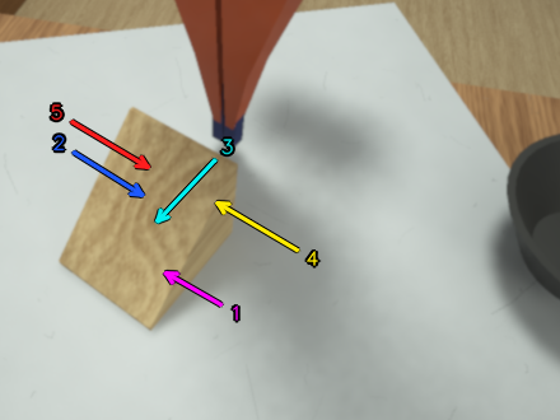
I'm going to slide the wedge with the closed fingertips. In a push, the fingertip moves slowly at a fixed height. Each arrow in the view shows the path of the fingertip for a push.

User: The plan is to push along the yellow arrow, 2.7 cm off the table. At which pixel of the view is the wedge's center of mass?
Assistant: (156, 214)

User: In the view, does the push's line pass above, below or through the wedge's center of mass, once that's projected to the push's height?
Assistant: Above it

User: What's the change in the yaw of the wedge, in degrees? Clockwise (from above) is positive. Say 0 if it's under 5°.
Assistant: -11
